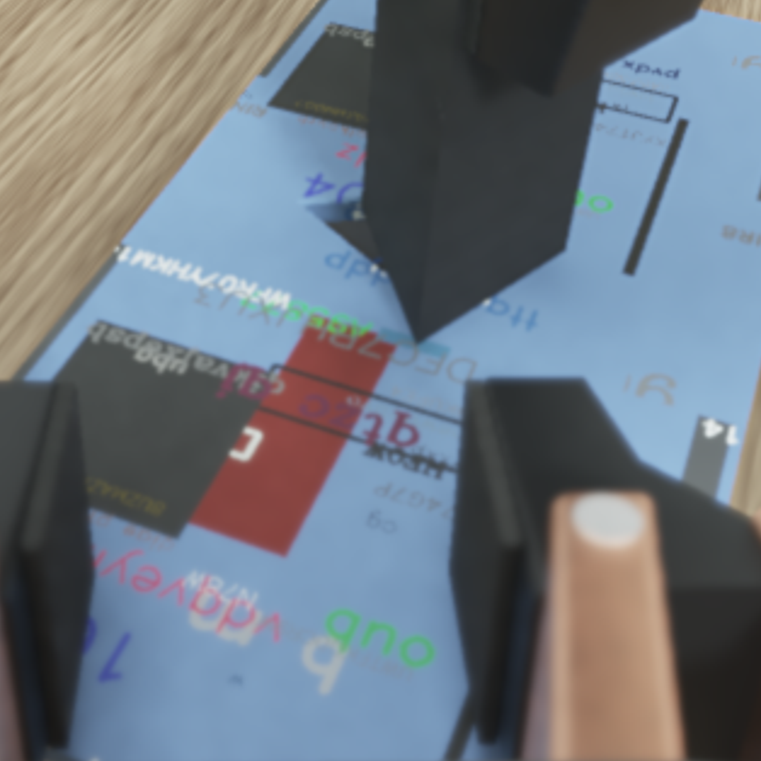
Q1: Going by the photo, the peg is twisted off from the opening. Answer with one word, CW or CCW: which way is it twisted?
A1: CW

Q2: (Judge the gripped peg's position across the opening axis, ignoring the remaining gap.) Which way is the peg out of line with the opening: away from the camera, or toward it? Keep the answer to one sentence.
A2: It is out of line toward the camera.

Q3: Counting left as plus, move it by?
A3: 4 mm

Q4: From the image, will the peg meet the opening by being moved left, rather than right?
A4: Yes

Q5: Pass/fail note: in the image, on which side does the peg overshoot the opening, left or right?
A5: Right
